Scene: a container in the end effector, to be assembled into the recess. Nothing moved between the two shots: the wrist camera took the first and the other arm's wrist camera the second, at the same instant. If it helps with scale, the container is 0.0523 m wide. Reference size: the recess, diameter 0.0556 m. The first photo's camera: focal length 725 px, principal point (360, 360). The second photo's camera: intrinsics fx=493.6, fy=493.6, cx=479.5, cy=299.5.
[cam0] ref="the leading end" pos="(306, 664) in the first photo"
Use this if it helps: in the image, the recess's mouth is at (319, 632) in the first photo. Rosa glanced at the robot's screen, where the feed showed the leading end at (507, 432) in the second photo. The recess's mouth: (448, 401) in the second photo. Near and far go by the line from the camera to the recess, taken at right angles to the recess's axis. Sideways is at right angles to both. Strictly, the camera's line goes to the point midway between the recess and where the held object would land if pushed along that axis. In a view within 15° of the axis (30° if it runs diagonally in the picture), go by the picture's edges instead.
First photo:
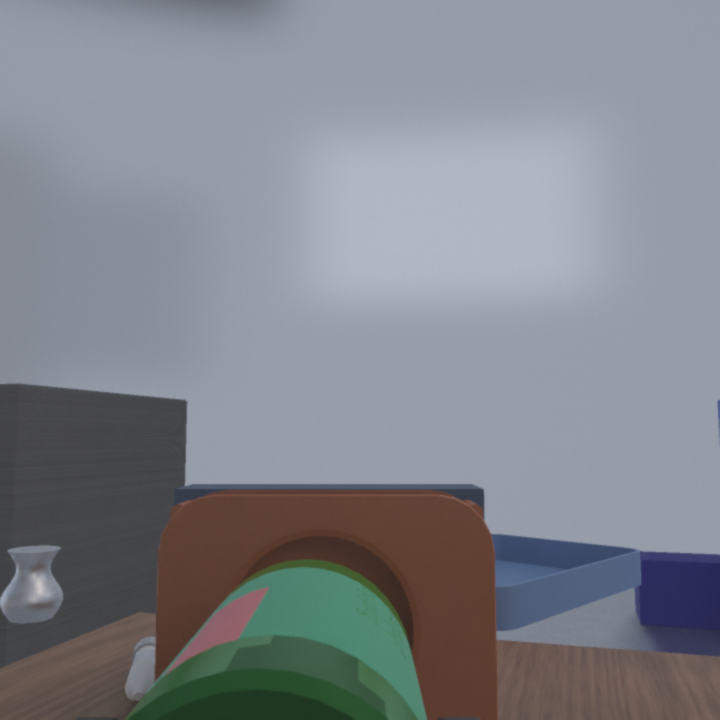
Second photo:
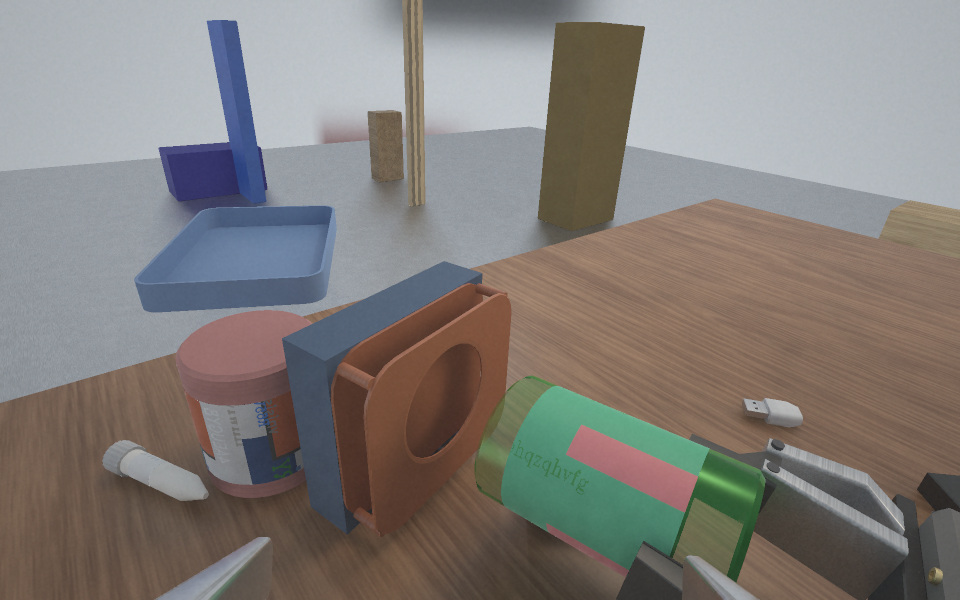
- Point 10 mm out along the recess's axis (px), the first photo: (317, 641)
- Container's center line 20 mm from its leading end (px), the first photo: (300, 692)
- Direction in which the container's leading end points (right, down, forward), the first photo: [0.00, 0.11, 0.99]
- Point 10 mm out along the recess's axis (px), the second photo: (466, 410)
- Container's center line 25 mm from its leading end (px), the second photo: (561, 458)
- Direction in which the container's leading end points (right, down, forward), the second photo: [-0.82, -0.29, 0.49]
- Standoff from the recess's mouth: 32.5 mm
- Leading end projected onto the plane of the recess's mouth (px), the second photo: (446, 402)
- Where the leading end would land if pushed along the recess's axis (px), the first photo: (314, 630)

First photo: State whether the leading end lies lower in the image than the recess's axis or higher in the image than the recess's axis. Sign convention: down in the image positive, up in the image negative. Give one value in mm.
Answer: -0.5
